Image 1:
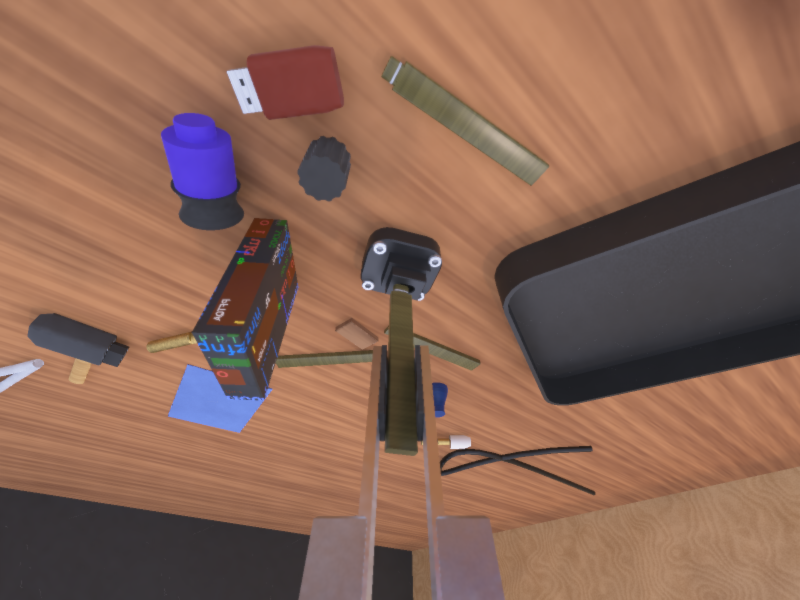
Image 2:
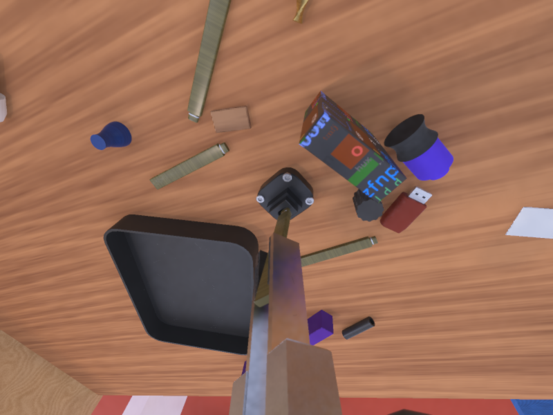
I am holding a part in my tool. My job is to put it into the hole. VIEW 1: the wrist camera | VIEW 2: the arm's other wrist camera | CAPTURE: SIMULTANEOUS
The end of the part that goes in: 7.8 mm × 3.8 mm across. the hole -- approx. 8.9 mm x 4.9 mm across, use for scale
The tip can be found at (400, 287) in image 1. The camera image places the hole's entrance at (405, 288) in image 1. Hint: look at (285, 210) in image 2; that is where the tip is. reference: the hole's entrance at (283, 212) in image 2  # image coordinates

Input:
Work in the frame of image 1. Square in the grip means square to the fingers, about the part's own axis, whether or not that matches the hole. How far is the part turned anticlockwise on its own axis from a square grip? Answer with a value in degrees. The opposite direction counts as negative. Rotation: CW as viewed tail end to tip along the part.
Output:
-18
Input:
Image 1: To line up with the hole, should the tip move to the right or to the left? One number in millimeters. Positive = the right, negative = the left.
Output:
2
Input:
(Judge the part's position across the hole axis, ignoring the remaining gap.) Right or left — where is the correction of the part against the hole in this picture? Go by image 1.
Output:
Right
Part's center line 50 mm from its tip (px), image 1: (401, 374)
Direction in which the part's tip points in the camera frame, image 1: [0.00, -0.72, 0.69]
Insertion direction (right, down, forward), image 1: [0.00, -0.71, 0.71]
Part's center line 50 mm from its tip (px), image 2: (274, 256)
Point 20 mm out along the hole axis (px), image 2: (279, 228)
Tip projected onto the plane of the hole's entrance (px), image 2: (285, 210)
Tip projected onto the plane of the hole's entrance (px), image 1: (400, 287)
